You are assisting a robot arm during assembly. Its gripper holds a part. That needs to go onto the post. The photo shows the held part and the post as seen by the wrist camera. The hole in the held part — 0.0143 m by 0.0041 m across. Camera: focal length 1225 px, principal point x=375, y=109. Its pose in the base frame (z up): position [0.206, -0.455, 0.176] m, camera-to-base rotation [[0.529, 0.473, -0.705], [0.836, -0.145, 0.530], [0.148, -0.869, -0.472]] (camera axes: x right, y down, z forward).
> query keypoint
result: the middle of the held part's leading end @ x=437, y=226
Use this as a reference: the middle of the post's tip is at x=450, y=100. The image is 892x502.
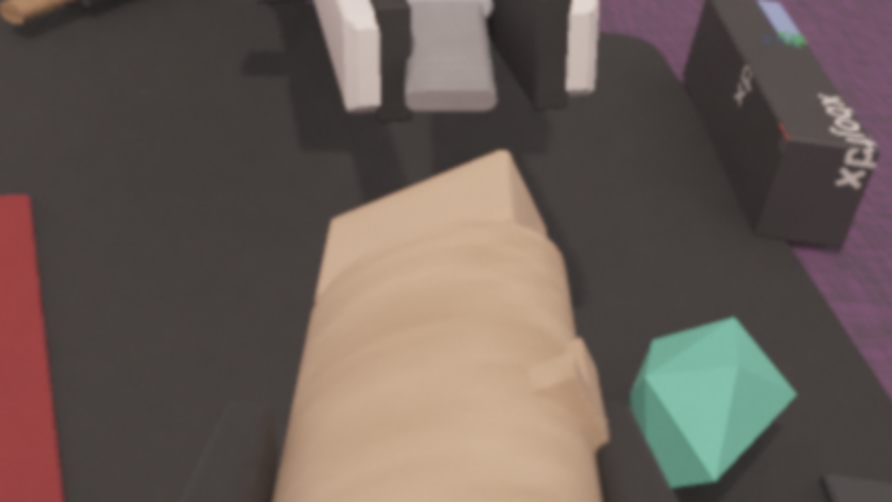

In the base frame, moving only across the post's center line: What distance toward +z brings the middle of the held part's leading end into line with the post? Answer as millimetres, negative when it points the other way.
-4.3

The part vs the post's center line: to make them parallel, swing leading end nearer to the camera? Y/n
yes

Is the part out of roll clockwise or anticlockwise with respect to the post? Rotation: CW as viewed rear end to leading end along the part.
anticlockwise

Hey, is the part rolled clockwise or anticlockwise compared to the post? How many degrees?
25° anticlockwise

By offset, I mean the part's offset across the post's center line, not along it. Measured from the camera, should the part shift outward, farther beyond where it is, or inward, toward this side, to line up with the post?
Outward

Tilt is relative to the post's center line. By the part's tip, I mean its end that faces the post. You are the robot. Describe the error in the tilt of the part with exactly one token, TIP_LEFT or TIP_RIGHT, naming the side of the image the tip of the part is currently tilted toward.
TIP_RIGHT
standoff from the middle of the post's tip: 45.5 mm
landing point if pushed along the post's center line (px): x=433, y=70

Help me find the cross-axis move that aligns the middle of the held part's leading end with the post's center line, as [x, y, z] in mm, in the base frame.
[2.1, 2.5, -4.3]

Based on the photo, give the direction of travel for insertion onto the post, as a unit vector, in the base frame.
[-0.82, 0.57, -0.07]
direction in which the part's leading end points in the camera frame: [0.06, -0.38, 0.92]
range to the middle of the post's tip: 17.9 cm

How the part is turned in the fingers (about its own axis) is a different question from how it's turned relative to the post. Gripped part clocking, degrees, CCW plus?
+25°
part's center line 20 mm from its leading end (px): x=434, y=324
